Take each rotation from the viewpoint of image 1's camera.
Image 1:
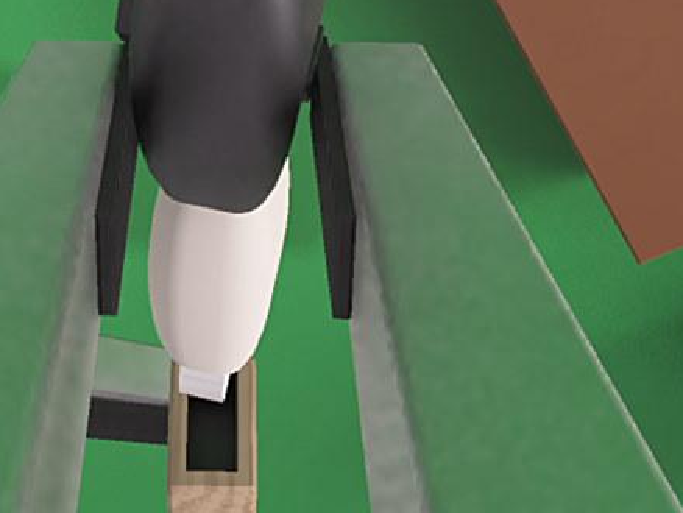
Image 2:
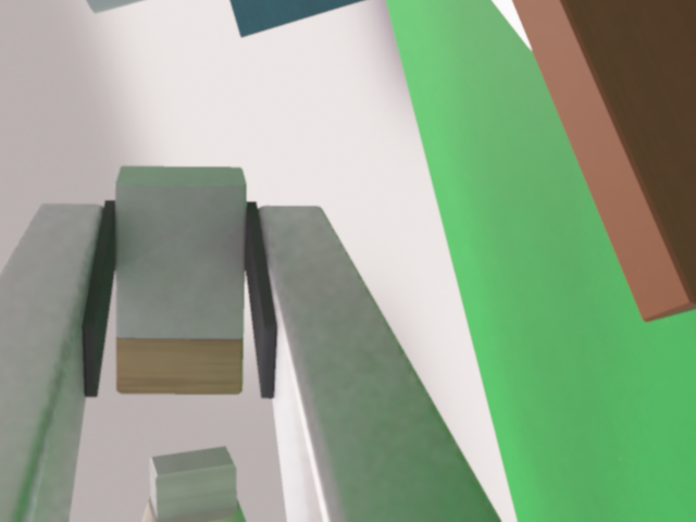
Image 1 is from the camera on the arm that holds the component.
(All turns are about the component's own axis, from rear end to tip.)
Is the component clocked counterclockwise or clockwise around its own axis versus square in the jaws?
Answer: Clockwise
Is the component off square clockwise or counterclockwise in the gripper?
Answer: Clockwise
